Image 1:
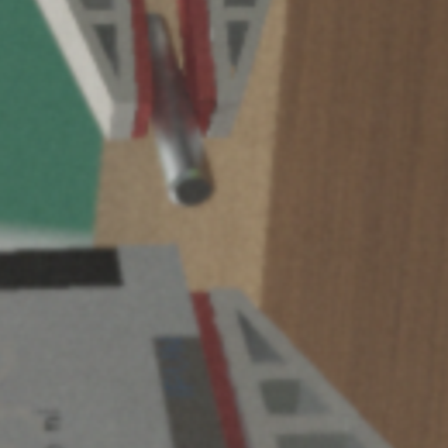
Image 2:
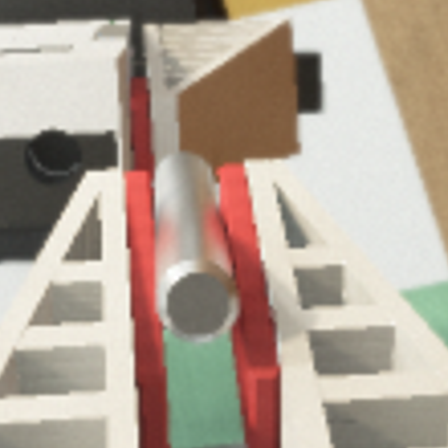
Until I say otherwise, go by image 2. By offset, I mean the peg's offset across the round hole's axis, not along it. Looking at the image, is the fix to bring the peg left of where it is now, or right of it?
The fix is to bring it left.
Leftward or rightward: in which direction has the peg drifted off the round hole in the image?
Rightward
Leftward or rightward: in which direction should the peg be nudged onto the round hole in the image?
Leftward
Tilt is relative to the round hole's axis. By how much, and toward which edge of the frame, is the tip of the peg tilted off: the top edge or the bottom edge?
2° toward the top edge
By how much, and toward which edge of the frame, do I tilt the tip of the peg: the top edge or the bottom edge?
2° toward the bottom edge
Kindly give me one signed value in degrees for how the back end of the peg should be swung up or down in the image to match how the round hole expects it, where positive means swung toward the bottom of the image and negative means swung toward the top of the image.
-2°
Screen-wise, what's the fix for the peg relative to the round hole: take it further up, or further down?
Take it further down on the screen.
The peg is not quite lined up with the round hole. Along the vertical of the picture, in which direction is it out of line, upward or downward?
Upward
